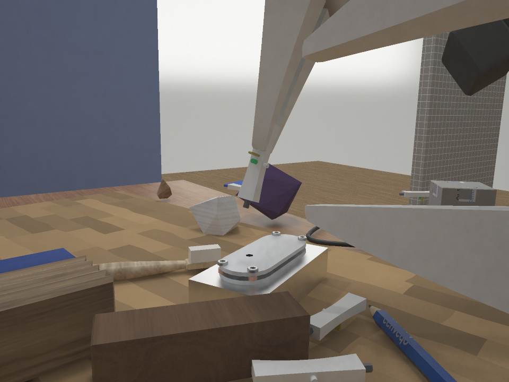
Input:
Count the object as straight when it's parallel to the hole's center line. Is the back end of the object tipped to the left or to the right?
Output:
right
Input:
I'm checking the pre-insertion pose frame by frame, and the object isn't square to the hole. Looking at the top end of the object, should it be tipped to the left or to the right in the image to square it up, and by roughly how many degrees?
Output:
To the left, about 15°
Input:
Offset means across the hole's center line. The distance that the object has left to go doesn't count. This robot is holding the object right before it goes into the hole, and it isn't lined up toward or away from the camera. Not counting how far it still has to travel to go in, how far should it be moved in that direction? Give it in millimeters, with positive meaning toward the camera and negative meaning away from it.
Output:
-5.7 mm
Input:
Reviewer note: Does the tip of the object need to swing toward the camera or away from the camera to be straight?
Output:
The tip needs to swing 11° away from the camera.
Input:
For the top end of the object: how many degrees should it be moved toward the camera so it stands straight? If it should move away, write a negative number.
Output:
+11°
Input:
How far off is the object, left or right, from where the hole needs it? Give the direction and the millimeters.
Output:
2.5 mm left
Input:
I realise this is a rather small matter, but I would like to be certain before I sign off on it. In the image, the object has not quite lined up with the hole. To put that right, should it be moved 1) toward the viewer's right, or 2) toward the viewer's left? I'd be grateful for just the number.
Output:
1
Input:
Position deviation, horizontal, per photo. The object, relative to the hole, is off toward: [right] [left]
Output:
Left
